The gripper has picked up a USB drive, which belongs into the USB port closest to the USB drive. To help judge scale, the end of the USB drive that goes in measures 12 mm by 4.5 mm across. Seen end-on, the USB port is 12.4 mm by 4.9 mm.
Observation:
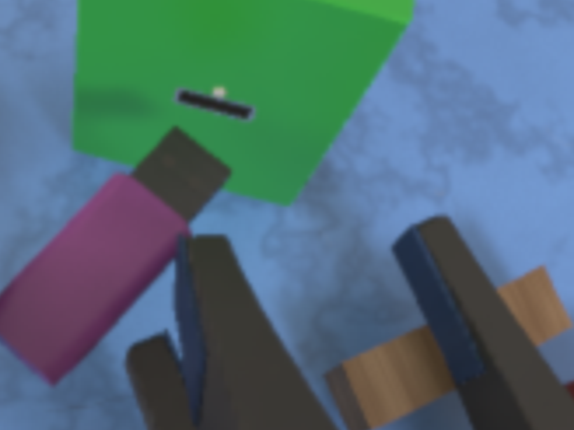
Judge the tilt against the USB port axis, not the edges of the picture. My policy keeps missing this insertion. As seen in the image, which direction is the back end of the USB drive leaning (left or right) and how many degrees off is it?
Left, 25.6 degrees

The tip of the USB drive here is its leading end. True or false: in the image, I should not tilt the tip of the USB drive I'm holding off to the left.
False

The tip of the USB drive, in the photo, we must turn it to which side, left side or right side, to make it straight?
left

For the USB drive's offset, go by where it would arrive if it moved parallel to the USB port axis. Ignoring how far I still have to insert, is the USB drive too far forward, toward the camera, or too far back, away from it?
It's too far forward.

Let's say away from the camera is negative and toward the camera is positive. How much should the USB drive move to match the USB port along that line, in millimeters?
-3 mm

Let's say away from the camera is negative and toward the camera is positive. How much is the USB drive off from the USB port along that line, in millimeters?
+3 mm
